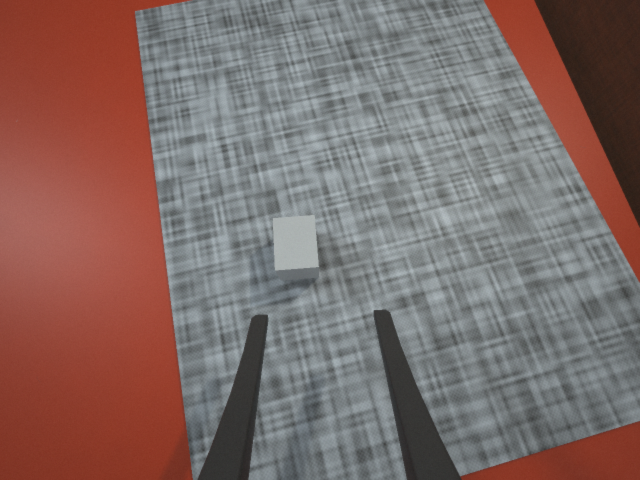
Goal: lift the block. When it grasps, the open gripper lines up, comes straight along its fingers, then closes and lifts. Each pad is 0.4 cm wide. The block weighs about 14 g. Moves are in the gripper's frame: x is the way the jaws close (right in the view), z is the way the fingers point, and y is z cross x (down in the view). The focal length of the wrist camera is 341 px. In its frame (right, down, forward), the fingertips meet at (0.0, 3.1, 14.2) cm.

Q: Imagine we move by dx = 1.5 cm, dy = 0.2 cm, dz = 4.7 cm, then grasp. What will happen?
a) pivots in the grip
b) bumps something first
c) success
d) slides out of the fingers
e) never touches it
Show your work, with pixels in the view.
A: Open fingertips: (305, 254) and (386, 251)
Their height above the table: 1.4 cm
Way in: a finger hits the block at (295, 269).
Answer: b
